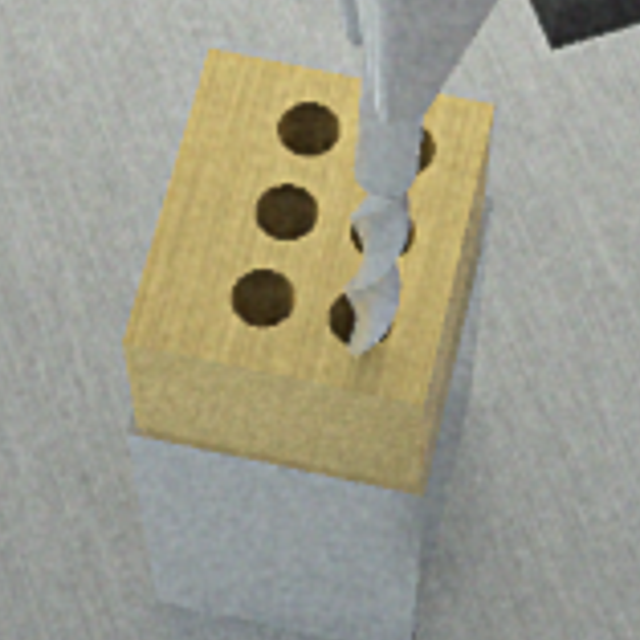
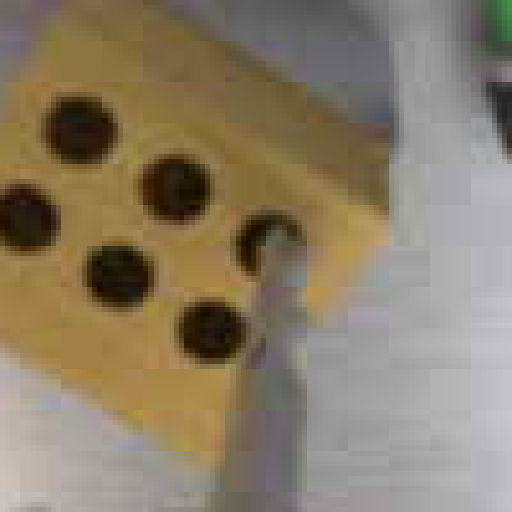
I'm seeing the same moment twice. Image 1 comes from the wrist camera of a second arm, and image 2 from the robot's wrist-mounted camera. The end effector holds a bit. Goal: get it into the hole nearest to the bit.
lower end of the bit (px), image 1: (366, 334)
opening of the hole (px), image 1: (361, 318)
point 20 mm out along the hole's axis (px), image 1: (362, 248)
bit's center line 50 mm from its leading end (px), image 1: (388, 141)
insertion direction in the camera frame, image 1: [-0.02, 0.42, 0.91]
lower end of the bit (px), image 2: (292, 249)
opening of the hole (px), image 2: (269, 247)
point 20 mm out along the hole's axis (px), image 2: (258, 313)
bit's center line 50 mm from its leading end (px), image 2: (265, 431)
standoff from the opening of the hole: 0.3 mm
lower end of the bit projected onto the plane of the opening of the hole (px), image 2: (292, 249)
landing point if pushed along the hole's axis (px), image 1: (366, 335)

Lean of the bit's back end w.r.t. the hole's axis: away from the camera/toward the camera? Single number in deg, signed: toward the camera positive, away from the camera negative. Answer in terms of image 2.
2

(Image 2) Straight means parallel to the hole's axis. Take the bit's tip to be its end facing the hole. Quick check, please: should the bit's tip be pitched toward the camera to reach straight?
Yes

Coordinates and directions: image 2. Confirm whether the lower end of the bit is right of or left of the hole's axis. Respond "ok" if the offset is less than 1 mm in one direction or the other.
right
